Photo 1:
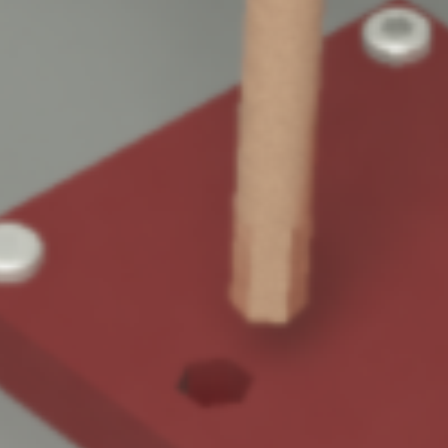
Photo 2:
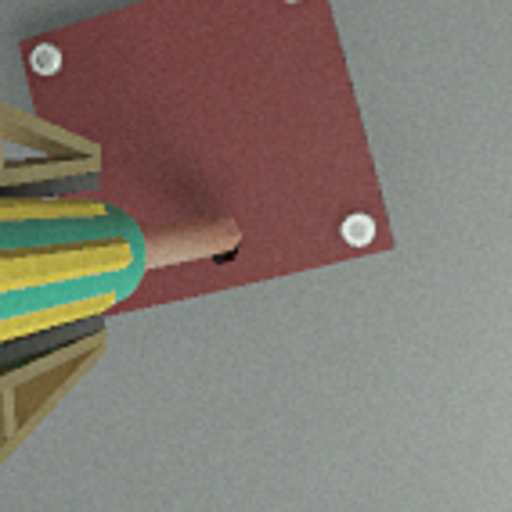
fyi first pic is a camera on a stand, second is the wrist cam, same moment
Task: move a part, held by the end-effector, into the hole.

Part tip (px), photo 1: x=268, y=306
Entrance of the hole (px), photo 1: x=214, y=382
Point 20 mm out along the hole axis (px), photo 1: x=213, y=205
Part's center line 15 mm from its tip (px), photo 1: x=276, y=161
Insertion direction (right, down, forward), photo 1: [0.00, 0.70, 0.72]
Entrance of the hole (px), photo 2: x=222, y=247
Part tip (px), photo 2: x=225, y=234
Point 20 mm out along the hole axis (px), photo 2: x=198, y=263
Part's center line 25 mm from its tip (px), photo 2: x=183, y=240
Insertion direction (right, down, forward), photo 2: [0.16, -0.01, 0.99]
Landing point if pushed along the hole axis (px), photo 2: x=235, y=228
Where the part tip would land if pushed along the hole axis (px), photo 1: x=268, y=386

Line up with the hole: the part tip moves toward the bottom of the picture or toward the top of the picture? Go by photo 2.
Down

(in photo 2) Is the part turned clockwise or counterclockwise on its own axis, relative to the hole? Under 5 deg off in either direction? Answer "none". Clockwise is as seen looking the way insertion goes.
Clockwise

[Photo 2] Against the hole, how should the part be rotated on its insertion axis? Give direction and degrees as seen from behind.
Anticlockwise 15°

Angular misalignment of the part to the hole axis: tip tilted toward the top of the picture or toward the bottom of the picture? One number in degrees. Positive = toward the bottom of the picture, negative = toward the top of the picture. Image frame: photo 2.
+5

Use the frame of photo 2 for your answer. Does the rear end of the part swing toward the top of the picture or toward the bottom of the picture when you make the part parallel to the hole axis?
Down

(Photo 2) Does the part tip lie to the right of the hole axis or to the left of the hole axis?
Right

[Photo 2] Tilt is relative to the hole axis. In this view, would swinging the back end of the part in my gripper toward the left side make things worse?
Yes

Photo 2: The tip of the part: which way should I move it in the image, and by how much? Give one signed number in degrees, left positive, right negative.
4°
